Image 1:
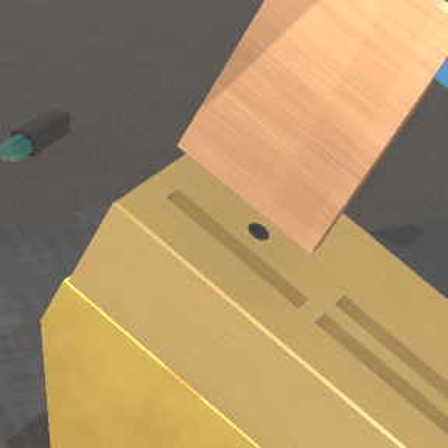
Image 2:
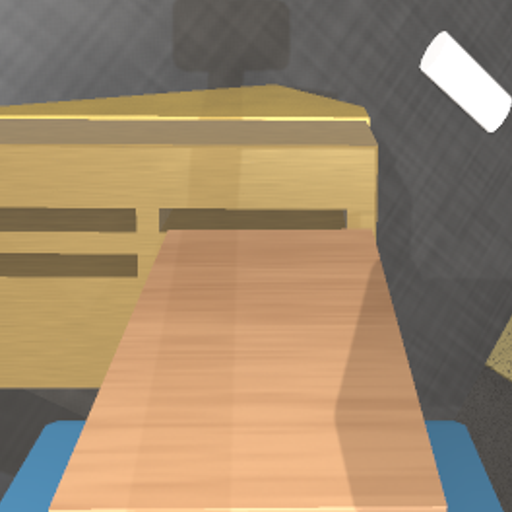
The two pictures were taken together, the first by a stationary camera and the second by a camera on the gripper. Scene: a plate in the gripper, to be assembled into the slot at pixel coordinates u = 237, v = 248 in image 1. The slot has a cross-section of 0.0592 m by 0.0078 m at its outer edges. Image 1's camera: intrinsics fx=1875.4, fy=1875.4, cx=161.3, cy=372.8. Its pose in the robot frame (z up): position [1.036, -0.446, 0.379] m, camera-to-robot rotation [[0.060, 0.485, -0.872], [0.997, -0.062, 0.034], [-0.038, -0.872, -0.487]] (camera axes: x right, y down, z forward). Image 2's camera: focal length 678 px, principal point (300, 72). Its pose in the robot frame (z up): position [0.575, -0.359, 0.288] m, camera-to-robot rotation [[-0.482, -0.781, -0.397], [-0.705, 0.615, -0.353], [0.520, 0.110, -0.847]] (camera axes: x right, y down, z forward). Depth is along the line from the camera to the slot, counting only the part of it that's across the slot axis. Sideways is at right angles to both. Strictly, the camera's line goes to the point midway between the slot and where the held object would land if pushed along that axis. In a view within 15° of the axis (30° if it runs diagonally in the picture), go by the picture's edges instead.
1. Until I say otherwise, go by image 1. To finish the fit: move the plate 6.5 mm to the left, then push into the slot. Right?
No. That move goes the wrong way. Swing the plate's rear end 4° toward the viewer, pivoting on its tip. Shift the plate 6.5 mm to the right. Then push it straight in.
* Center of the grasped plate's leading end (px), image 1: (247, 197)
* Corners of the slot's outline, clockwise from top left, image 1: (166, 197), (177, 189), (309, 299), (298, 308)
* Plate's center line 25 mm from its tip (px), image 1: (283, 141)
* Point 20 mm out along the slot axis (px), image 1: (263, 207)
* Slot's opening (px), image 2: (253, 220)
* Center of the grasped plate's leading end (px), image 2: (270, 239)
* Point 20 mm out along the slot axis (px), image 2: (248, 245)
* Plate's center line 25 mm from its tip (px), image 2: (267, 283)
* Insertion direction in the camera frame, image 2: [0.00, -0.12, 0.99]
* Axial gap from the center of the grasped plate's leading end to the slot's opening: 20.1 mm
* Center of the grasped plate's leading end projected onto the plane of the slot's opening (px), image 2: (273, 216)
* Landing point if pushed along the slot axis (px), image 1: (221, 238)

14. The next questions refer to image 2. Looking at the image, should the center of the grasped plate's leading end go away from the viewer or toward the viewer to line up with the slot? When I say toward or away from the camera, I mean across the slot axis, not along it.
Away

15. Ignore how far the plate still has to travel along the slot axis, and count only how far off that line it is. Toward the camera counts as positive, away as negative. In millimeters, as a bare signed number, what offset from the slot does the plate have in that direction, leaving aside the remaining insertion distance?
2.6
